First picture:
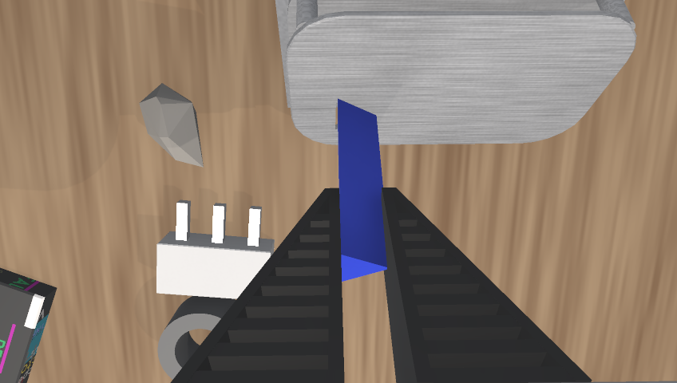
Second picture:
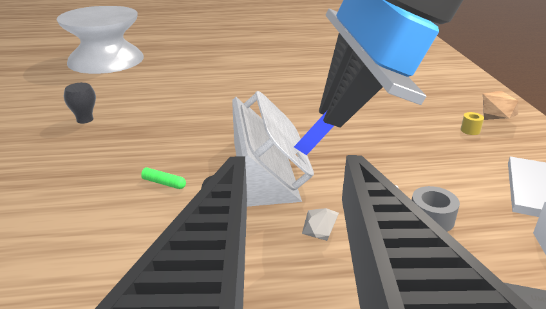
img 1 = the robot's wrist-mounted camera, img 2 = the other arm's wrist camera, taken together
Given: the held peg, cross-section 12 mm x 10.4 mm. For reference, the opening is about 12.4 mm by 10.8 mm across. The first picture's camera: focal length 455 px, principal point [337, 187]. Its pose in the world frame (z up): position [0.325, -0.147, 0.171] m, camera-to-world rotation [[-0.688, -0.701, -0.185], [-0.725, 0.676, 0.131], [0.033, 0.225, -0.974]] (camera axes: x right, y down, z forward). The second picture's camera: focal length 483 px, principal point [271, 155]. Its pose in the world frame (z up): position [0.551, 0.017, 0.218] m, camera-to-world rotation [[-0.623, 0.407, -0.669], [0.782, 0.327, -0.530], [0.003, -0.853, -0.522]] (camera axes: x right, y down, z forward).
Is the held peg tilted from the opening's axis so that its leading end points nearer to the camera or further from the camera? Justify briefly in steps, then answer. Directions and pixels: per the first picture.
If it were straight, the held peg would be seen about 52° from end-on
It's seen about 43° from end-on
Its rear end leans 52 - 43 = 9° nearer to the camera, so its leading end points further from the camera
=> further
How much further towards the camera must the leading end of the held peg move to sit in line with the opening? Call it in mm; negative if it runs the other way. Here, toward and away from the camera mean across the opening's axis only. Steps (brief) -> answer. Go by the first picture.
The first picture: leading end at [350, 115], opening at [348, 116]
The second picture: leading end at [299, 148], opening at [299, 156]
Let g be the gap along the axis, d the offset away from the first picture's camera, and s the offset to the right in the first picture
s ≈ 0.7 mm
In the first picture it looks -0.2 mm out along the axis: 0.79 g + 0.61 d = -0.2
In the second picture it looks -4.8 mm across the axis (down is positive): 0.81 d - 0.59 s = -4.8
Solving: g = 3.9 mm, d = -5.4 mm
=> -5.4
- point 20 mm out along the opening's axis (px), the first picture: [351, 177]
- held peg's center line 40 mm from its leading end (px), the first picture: [356, 243]
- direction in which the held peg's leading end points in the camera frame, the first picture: [-0.01, -0.79, 0.62]
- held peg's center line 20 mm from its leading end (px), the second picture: [318, 127]
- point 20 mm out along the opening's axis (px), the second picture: [321, 138]
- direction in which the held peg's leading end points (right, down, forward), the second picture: [-0.63, 0.70, 0.34]
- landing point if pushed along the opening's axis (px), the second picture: [294, 152]
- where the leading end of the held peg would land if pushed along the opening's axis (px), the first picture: [350, 104]
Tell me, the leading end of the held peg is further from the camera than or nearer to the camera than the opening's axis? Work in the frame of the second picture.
nearer
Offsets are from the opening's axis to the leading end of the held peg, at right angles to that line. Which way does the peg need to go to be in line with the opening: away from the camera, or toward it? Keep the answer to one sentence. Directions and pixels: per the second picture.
It needs to go away from the camera.
